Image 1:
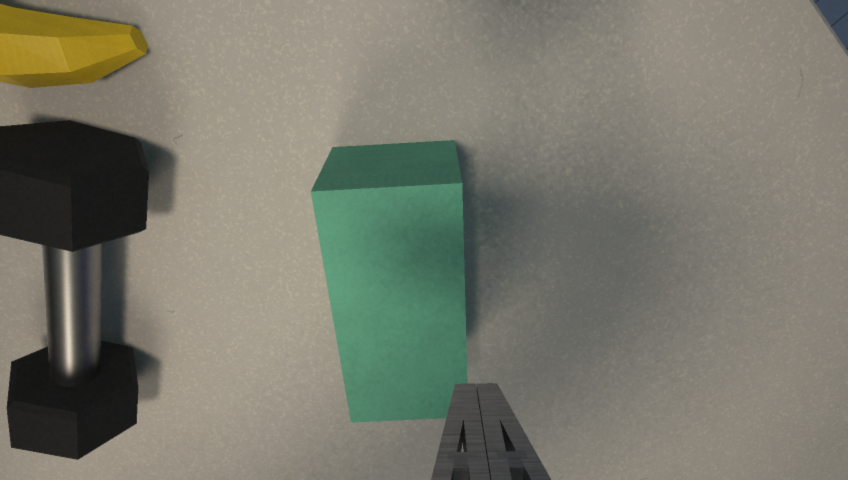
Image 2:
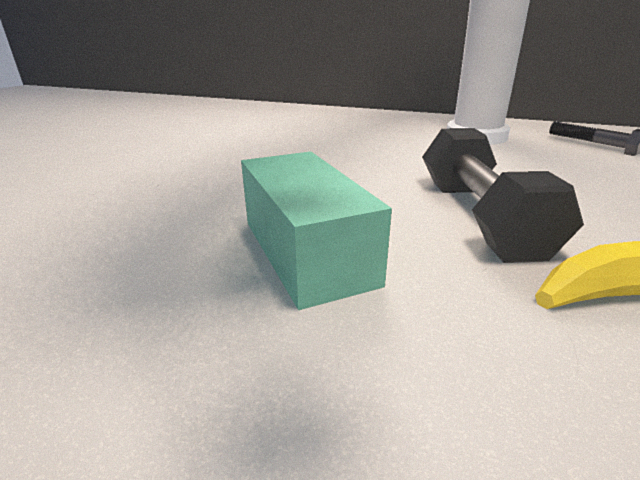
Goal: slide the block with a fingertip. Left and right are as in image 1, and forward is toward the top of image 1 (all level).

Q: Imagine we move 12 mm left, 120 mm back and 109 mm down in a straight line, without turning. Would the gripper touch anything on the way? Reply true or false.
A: false
